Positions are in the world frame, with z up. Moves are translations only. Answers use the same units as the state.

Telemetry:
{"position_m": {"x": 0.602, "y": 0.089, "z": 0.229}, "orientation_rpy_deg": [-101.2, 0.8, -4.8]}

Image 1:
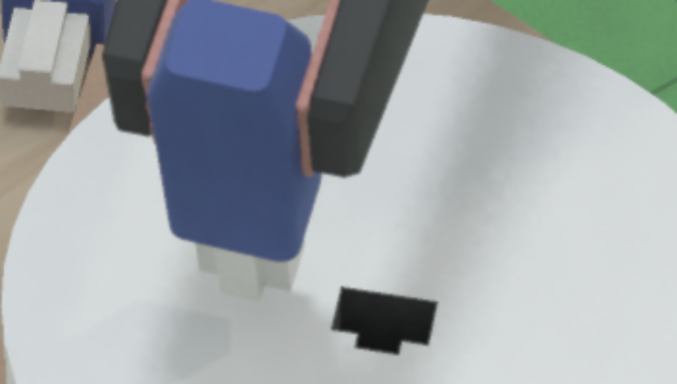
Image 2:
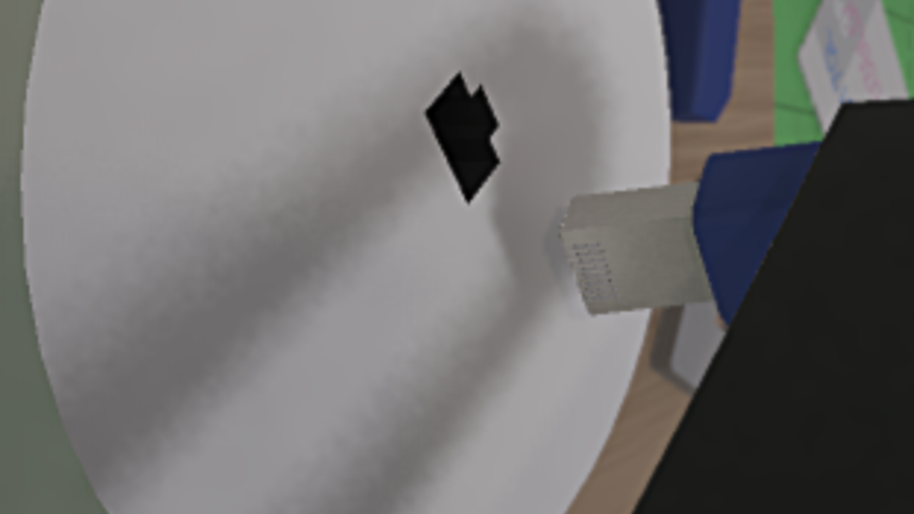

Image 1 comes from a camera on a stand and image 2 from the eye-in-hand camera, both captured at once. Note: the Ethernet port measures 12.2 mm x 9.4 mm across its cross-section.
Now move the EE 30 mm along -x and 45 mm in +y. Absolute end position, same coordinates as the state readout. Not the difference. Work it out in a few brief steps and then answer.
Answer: Now at {"x": 0.602, "y": 0.089, "z": 0.229}
Move by {"x": -0.030, "y": 0.045, "z": 0.000}
x: 0.602 - 0.030 = 0.572
y: 0.089 + 0.045 = 0.134
z: 0.229 + 0.000 = 0.229
=> {"x": 0.572, "y": 0.134, "z": 0.229}
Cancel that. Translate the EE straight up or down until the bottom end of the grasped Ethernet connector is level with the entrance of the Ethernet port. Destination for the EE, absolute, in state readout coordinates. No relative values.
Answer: {"x": 0.602, "y": 0.089, "z": 0.222}
